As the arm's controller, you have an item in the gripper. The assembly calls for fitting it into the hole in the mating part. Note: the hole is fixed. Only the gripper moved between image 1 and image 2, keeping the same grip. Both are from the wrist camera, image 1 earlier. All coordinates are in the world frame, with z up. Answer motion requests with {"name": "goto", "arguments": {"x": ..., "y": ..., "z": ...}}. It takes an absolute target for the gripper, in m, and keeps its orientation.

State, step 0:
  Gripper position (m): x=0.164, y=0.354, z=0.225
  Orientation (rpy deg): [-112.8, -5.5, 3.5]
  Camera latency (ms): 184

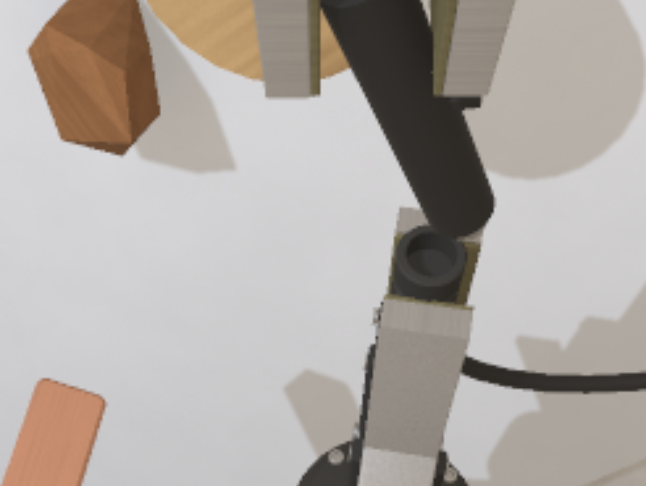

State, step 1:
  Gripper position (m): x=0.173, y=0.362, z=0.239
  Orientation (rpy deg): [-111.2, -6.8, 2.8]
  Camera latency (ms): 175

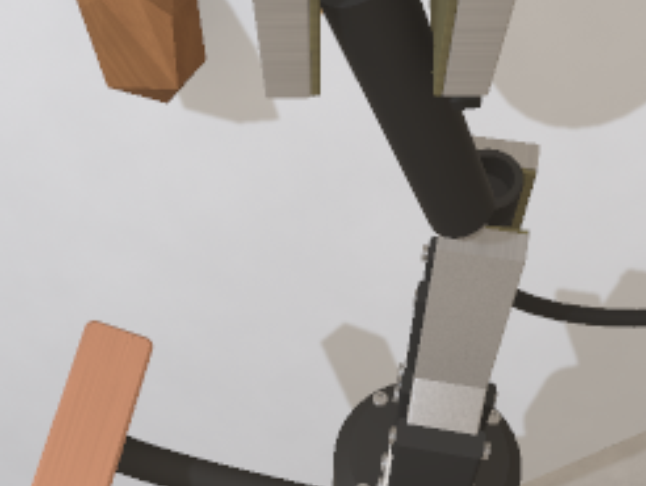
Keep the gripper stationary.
{"name": "goto", "arguments": {"x": 0.173, "y": 0.362, "z": 0.239}}

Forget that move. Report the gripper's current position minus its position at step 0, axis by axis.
x=0.009, y=0.008, z=0.014
